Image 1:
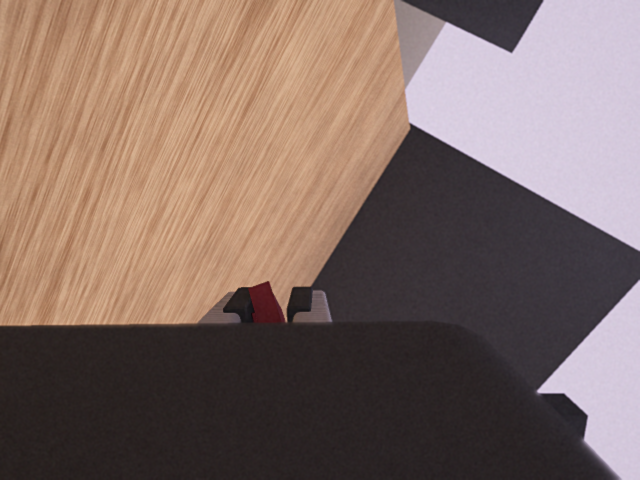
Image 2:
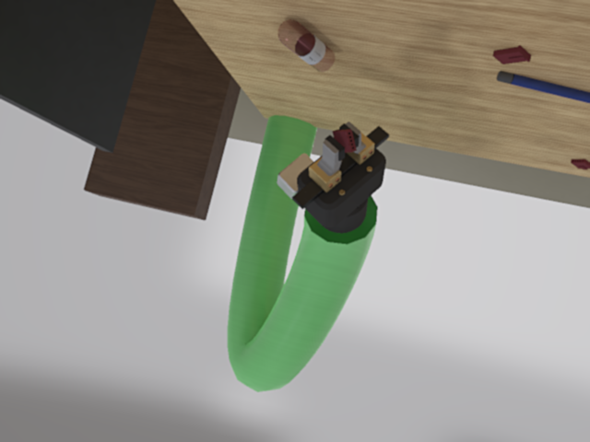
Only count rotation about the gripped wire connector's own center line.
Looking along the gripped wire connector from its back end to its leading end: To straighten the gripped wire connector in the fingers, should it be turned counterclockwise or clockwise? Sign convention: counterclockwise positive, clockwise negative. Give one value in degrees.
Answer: -20

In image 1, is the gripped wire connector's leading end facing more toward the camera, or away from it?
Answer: Away

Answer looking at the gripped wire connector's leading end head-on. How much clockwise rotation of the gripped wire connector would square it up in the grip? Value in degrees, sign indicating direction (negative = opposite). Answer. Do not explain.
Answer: -20
